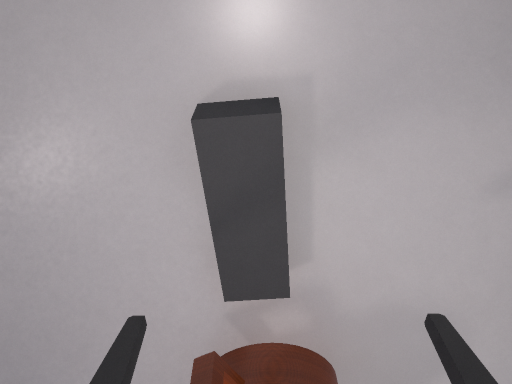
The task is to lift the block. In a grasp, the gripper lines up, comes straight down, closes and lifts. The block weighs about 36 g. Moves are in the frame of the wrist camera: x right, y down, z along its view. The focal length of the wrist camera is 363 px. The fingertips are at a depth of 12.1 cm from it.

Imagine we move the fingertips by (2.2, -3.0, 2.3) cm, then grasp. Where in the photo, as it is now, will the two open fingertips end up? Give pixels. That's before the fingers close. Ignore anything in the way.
(220, 222) and (455, 221)

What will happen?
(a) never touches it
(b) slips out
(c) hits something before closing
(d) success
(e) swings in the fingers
c
